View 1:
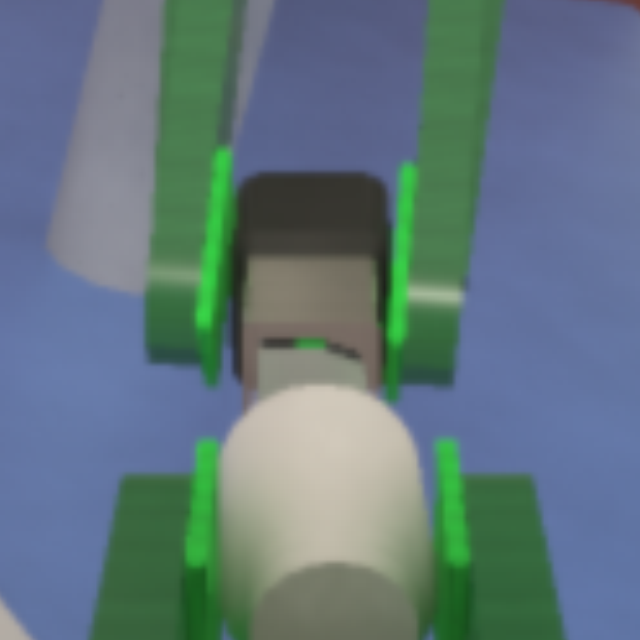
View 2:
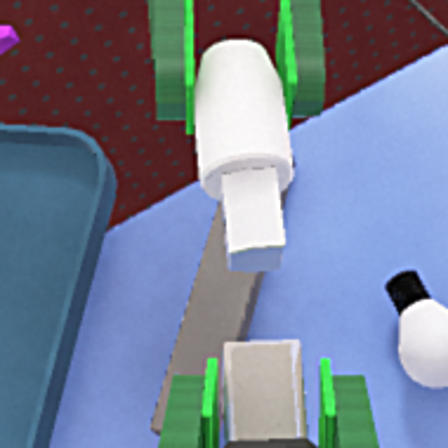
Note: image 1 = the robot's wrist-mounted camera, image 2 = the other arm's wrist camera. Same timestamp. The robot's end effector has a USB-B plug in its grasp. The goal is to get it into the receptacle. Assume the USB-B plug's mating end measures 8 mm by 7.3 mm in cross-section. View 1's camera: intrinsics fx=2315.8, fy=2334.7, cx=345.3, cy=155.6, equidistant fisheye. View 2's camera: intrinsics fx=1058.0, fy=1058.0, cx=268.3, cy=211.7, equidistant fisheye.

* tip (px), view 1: (310, 400)
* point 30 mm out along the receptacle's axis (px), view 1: (307, 589)
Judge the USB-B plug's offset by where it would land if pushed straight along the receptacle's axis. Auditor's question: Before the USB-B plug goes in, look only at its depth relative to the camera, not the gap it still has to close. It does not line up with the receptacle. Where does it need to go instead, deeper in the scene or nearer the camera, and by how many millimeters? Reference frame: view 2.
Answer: Deeper in the scene, 4.5 mm
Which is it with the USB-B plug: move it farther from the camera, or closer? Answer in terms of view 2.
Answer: Move it farther from the camera, 4.5 mm.
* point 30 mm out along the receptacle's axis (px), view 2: (248, 157)
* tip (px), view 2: (256, 260)
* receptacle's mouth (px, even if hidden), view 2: (259, 354)
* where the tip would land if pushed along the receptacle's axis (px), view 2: (261, 343)
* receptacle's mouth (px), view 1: (310, 388)
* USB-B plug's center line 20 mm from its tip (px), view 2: (241, 131)
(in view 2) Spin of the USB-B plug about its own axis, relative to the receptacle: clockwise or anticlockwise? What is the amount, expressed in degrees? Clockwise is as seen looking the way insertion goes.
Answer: 0°
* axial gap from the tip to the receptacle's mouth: 11.7 mm
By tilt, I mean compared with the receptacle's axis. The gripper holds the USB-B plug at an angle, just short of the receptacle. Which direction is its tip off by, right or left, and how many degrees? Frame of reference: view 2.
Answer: Right, 3 degrees
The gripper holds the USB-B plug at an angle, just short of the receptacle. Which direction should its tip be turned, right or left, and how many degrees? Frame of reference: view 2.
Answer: Left, 3 degrees
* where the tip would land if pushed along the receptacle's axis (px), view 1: (311, 333)
